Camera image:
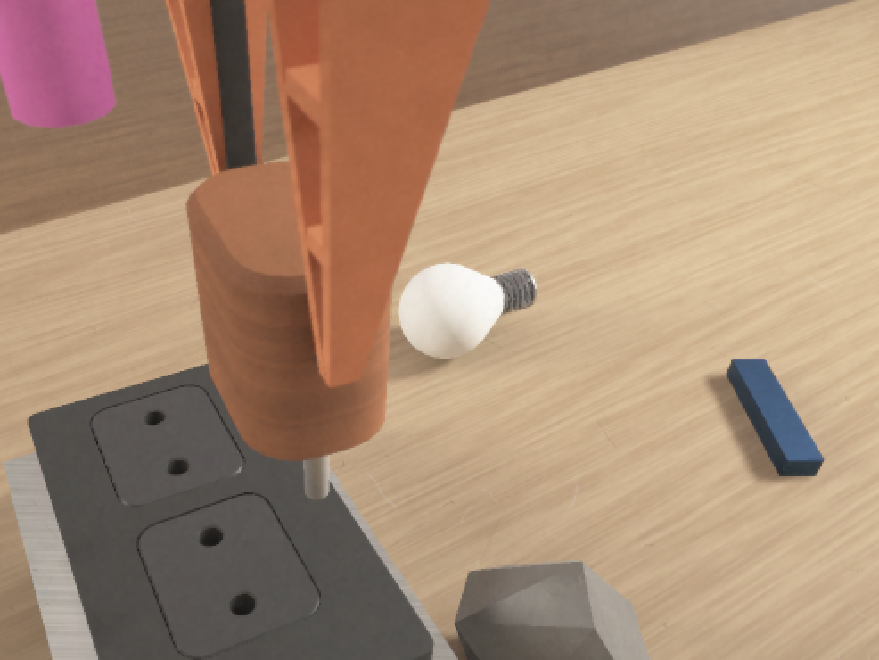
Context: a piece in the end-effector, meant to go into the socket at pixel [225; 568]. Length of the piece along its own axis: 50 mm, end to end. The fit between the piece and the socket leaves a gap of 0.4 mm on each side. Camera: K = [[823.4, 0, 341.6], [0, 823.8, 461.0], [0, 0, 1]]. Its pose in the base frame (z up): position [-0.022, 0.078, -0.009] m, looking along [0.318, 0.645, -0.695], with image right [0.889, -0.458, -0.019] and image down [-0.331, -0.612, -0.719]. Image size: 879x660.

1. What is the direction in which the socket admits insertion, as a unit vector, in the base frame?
[0.00, 0.00, -1.00]

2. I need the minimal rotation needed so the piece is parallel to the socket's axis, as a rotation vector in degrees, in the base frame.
[-1, -1, 0]

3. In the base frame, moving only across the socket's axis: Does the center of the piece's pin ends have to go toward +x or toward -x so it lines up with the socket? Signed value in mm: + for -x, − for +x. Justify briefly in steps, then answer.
Move to the right ≈ -16.5 mm, along [0.95, -0.31, 0.00]
Move away from the viewer ≈ -5.6 mm, along [0.31, 0.95, 0.00]
x: -16.5 × 0.95 + -5.6 × 0.31 = -17.4 mm
Answer: 17.4

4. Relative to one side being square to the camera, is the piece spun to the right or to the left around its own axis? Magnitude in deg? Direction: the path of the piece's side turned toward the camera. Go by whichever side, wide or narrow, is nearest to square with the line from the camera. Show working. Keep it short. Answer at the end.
Across its tip, its midline runs from (287, 461) to (308, 455)
Square to the camera, that would run from (286, 459) to (308, 458)
So it's rolled about 19° to the right
Answer: right, 19°

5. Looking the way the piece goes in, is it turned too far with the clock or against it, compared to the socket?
With it

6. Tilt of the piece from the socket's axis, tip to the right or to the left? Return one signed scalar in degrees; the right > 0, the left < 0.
-1

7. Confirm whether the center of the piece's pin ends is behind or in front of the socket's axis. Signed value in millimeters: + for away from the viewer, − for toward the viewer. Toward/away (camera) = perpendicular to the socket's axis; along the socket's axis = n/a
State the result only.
5.6

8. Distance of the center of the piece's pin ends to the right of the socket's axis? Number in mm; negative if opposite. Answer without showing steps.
16.5

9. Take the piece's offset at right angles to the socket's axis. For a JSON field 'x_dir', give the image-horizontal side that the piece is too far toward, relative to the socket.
right
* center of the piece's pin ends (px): (297, 458)
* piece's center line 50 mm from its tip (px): (286, 213)
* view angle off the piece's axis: 45°
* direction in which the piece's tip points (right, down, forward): [-0.01, 0.71, 0.71]
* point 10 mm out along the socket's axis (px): (219, 535)
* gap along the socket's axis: 22.2 mm
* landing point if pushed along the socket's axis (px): (303, 536)
